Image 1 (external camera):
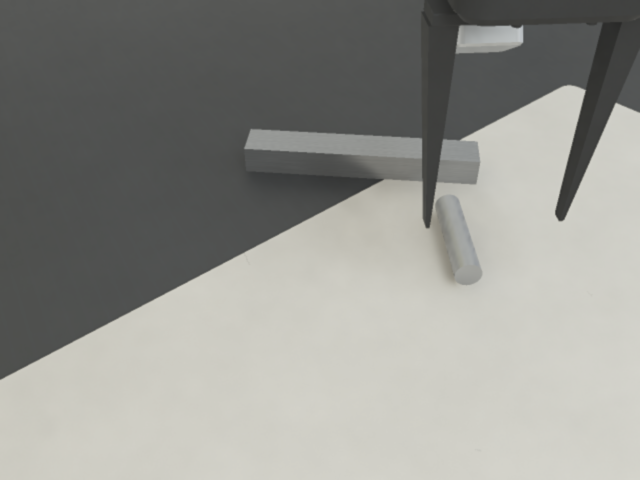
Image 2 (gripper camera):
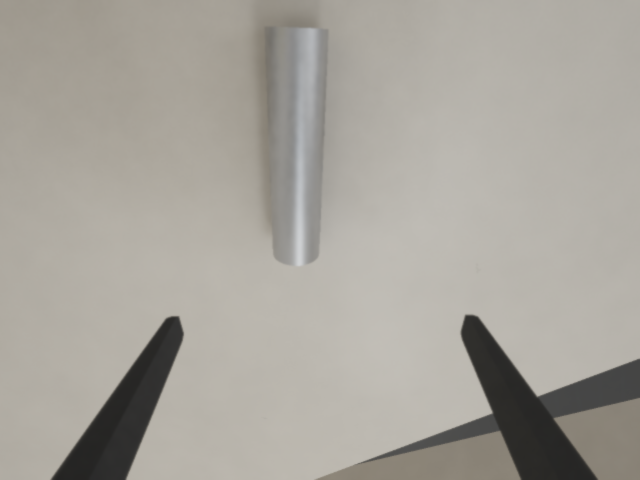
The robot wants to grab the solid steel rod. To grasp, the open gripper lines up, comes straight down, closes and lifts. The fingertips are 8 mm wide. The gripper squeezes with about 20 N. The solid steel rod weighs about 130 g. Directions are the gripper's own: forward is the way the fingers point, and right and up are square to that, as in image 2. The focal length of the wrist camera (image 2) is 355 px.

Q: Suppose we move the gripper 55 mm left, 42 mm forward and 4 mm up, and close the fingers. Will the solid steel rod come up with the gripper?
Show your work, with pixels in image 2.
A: Open fingertips: [69, 236] and [277, 235]
Their height above the table: 7 mm
Way in: a finger hits the solid steel rod at [280, 254].
Answer: No

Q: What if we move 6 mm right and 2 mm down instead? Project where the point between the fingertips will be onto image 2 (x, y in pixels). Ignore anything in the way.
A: [343, 330]

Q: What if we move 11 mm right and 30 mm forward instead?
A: [353, 261]

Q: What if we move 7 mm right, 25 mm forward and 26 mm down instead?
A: [340, 327]

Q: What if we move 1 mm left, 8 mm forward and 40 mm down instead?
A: [319, 392]

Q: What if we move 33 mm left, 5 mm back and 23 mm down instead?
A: [212, 392]
